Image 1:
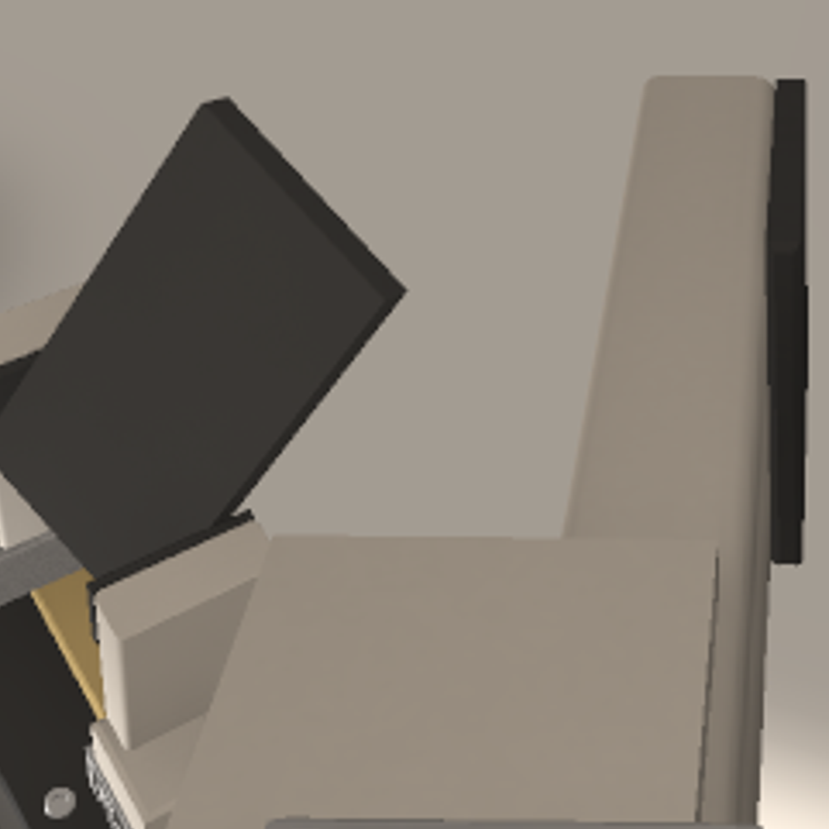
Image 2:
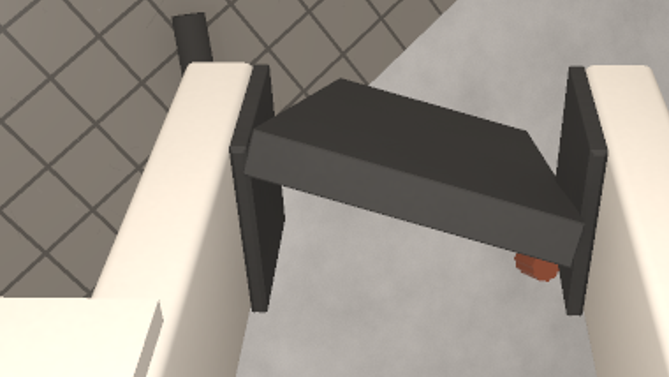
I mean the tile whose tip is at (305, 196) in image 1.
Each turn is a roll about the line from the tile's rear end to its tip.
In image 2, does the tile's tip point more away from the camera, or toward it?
Away
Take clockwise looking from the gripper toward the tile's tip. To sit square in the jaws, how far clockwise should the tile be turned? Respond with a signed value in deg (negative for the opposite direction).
-15
